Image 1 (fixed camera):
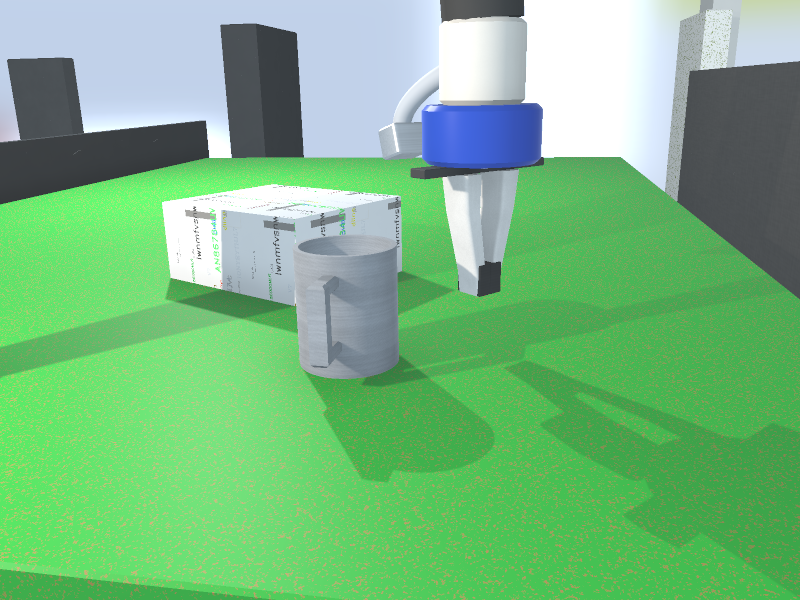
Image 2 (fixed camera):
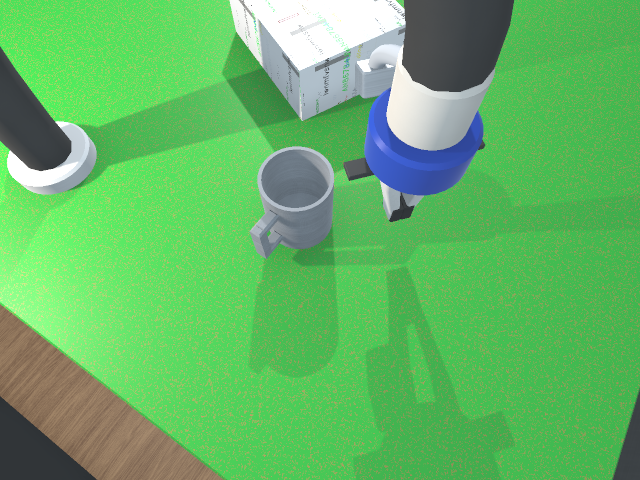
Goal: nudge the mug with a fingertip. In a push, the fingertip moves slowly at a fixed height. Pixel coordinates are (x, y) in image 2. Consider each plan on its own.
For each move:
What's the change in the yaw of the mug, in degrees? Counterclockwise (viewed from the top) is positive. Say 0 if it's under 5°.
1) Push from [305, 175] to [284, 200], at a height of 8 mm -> 32
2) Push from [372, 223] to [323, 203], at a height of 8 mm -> 34
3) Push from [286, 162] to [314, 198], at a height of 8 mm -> -17
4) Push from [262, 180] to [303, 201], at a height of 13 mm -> -46
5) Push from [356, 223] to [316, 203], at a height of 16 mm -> 38
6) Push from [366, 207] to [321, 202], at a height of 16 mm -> 21
